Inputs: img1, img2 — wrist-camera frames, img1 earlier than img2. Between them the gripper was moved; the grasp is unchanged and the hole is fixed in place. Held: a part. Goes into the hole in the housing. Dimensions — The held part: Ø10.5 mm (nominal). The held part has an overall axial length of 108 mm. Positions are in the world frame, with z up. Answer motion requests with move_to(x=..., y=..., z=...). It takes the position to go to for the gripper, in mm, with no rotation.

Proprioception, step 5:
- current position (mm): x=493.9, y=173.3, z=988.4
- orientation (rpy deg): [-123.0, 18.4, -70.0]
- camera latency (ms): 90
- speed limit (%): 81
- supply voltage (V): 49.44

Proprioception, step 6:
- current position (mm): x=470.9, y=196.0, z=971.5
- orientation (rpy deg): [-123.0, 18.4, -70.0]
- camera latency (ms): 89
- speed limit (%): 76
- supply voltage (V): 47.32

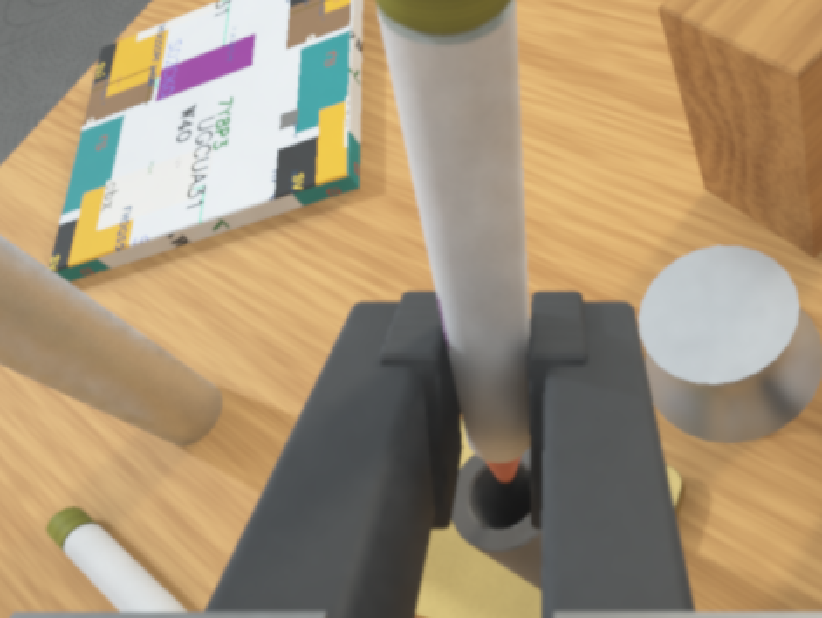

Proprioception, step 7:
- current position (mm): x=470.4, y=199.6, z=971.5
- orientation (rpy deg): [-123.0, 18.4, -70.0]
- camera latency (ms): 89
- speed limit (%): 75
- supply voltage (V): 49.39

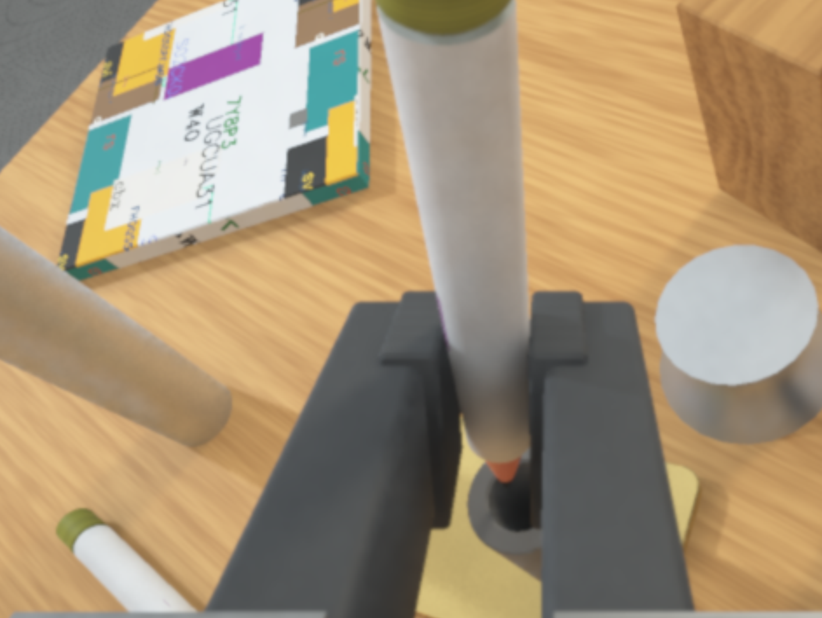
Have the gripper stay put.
move_to(x=470.4, y=199.6, z=971.5)

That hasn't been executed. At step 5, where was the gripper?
x=493.9, y=173.3, z=988.4
